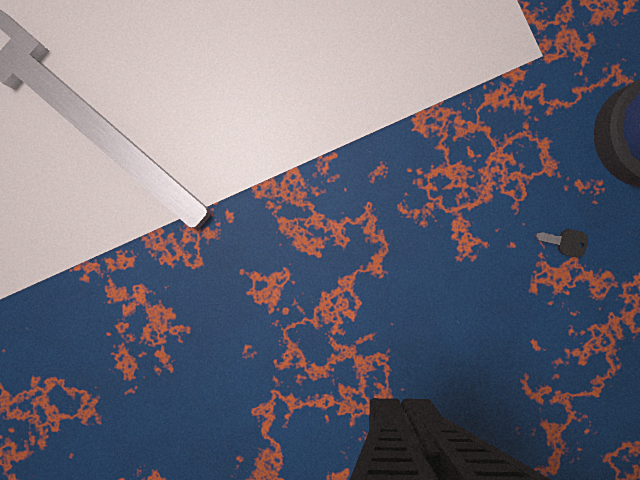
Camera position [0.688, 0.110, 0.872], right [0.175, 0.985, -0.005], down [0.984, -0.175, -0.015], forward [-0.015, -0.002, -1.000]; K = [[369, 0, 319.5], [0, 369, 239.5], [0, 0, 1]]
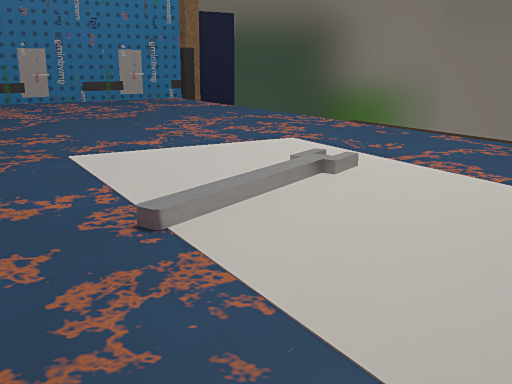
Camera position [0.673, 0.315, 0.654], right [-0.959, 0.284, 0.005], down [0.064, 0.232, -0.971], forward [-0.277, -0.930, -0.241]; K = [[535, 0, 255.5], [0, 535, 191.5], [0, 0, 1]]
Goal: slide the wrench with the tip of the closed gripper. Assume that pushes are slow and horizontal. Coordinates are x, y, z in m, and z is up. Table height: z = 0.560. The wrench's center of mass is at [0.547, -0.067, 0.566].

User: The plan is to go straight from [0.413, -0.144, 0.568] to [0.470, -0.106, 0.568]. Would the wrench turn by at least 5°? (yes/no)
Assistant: no
